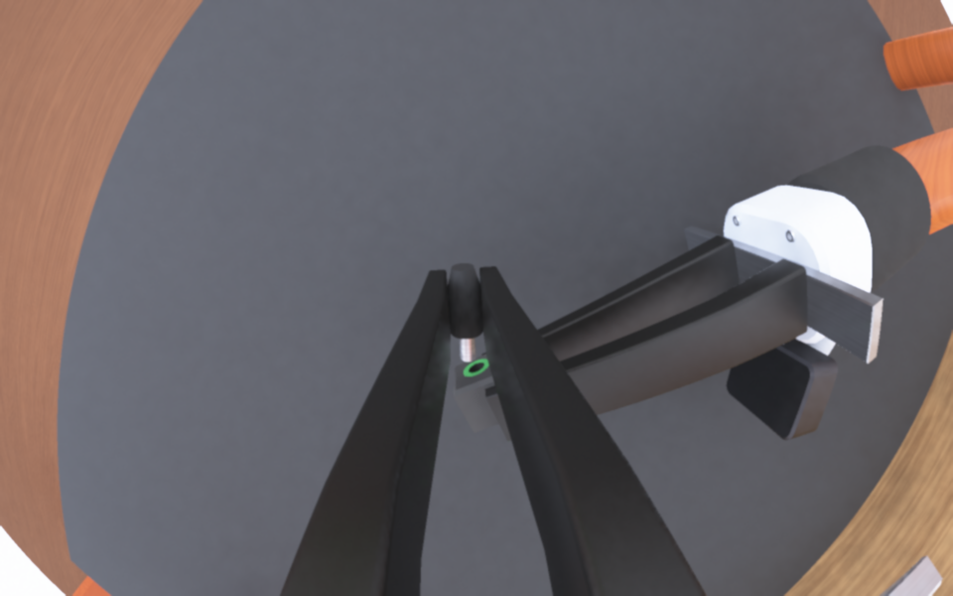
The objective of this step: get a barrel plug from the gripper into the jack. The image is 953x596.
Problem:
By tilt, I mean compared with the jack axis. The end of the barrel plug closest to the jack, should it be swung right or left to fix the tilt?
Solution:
It should be swung right.
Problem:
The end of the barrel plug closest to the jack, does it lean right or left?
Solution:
It leans left.
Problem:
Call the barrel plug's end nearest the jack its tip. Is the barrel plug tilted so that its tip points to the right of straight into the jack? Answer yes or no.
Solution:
no
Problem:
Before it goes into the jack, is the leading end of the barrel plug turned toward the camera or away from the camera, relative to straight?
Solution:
away
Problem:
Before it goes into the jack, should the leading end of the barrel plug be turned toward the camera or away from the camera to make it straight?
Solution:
toward
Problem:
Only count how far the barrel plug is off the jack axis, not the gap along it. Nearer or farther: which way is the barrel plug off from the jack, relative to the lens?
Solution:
Nearer
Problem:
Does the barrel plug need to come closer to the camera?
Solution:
No.
